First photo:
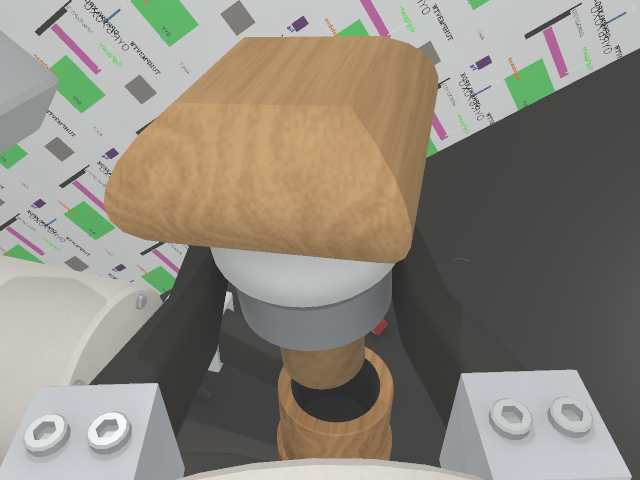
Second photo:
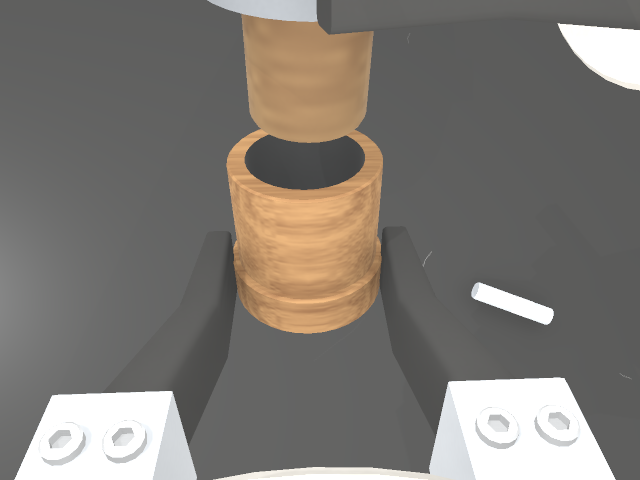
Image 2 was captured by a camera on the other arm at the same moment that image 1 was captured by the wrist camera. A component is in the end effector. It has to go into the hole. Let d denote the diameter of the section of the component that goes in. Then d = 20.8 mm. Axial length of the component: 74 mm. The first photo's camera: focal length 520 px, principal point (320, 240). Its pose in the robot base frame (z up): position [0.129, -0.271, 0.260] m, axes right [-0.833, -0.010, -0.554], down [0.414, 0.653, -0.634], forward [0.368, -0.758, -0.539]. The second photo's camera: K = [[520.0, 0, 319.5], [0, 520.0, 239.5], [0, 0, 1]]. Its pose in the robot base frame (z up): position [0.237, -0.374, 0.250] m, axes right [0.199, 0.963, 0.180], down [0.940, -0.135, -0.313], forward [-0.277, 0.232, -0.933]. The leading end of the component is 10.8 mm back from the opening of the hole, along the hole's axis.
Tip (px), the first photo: (323, 356)
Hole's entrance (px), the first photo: (335, 382)
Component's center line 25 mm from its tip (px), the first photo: (315, 284)
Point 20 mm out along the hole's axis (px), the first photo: (336, 331)
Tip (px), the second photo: (307, 112)
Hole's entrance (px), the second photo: (304, 155)
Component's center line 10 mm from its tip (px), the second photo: (308, 58)
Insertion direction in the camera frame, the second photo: [0.01, 0.77, 0.64]
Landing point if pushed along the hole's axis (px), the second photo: (309, 163)
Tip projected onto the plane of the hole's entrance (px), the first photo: (323, 382)
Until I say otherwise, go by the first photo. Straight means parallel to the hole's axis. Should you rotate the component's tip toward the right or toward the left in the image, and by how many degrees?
Toward the left, 5°
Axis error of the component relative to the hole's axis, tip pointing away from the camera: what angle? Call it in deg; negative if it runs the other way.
0
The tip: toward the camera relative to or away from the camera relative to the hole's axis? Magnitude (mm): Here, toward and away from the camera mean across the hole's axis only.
0 mm
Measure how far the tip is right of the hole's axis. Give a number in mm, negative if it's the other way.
-3
